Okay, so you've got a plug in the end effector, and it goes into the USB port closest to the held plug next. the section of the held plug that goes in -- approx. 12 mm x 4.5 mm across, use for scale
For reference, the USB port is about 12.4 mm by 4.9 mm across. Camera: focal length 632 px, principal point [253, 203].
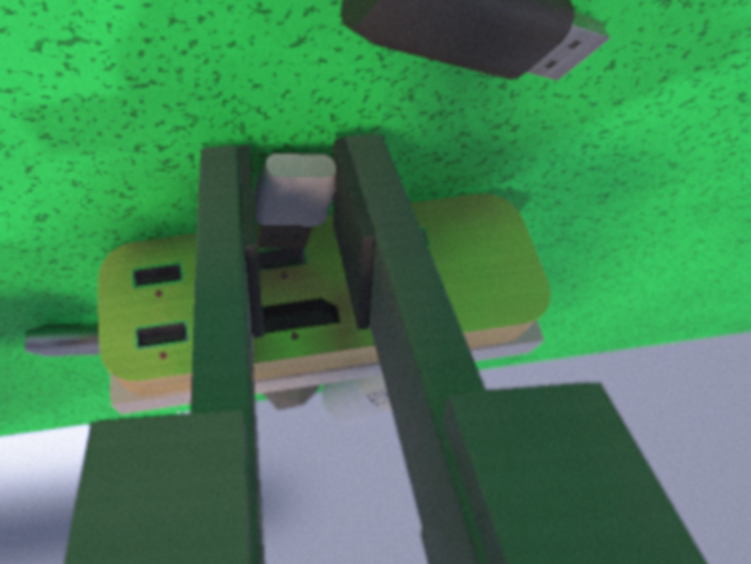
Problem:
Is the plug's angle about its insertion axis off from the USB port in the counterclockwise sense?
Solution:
No.
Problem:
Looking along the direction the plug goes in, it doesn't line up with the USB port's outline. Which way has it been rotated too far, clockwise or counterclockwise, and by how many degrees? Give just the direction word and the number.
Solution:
clockwise 4
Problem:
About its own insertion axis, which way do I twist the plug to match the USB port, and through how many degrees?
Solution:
Counterclockwise, through 4 degrees.
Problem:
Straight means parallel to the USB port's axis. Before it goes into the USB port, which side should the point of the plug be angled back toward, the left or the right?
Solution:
It should be angled back toward the right.
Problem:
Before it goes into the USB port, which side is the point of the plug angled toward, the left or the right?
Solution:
It's angled toward the left.
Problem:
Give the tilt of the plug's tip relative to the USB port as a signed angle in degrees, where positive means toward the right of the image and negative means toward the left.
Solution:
-8°
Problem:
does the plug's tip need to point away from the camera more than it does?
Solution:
yes
